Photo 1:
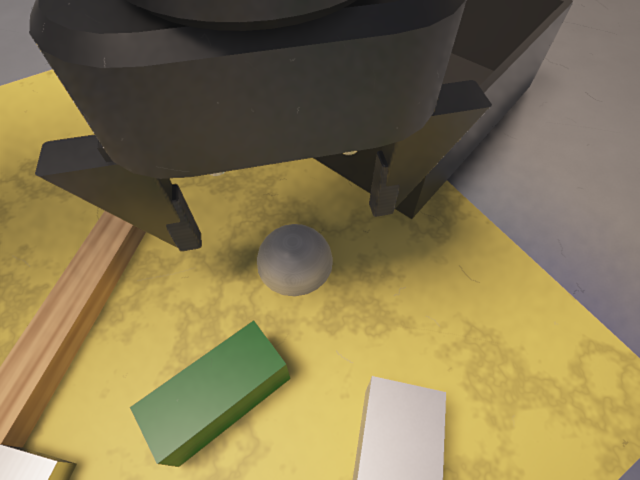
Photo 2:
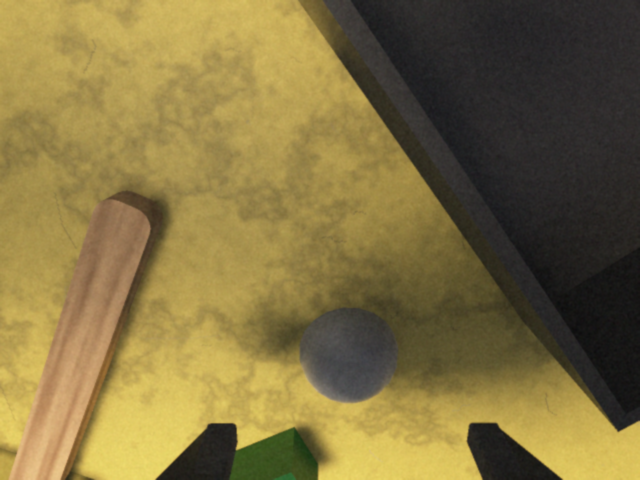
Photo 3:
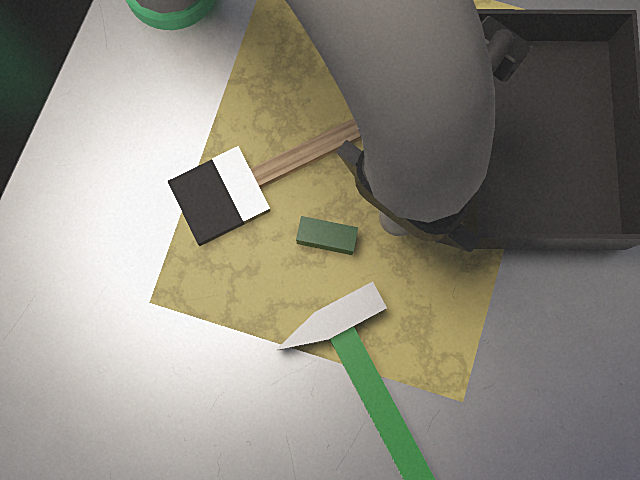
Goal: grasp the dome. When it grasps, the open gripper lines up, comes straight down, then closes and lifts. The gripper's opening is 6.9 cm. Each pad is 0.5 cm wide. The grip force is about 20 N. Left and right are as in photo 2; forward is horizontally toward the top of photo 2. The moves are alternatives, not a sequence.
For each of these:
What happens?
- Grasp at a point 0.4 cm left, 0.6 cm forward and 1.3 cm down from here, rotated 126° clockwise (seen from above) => The fingers miss it, and close on air.
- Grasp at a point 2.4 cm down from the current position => It slips out of the fingers as they lift.
